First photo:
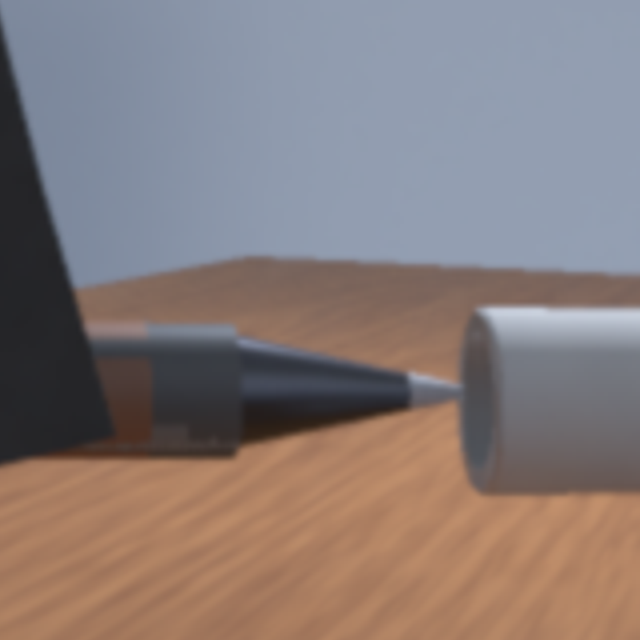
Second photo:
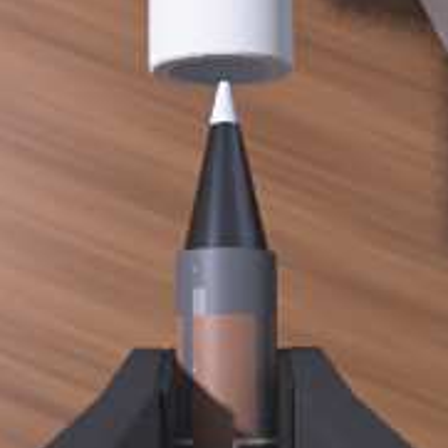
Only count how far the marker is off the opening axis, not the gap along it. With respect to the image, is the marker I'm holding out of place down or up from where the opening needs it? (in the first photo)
up
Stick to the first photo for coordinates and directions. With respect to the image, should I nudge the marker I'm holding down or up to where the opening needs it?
down
